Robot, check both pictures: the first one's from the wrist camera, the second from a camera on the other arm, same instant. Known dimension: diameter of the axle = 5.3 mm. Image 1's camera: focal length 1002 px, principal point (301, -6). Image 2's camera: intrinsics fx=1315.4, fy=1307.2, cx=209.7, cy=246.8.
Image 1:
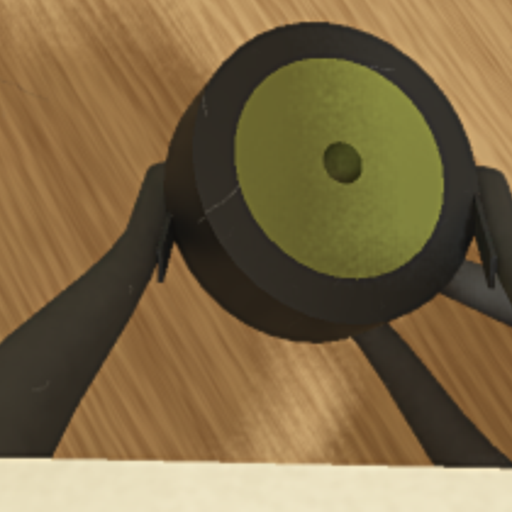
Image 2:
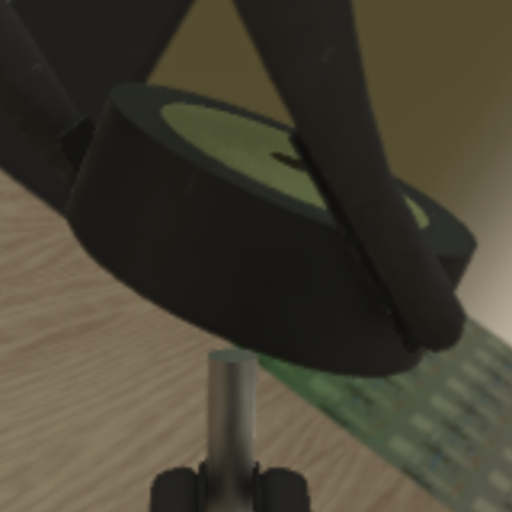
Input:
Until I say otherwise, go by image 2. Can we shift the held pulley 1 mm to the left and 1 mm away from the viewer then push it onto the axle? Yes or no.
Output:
No. Tilt the held pulley's tail end 21.2 degrees to the left and 5.2 degrees away from the viewer, pivoting on its leading end. Then make that move, and guide it straight on.
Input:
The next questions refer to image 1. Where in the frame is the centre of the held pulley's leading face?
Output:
(302, 194)
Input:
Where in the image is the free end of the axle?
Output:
(286, 197)
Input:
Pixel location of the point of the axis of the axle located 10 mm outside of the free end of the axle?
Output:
(292, 193)
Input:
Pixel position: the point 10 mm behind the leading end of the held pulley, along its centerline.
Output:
(331, 171)
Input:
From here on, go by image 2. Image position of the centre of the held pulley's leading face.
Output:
(243, 282)
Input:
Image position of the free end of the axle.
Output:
(232, 355)
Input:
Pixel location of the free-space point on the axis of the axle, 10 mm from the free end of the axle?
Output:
(234, 264)
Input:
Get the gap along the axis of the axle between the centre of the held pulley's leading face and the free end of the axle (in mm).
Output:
8 mm
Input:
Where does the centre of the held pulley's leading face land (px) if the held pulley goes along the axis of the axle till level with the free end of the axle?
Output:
(241, 358)
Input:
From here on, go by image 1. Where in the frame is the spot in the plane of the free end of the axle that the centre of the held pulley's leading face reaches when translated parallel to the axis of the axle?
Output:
(296, 197)
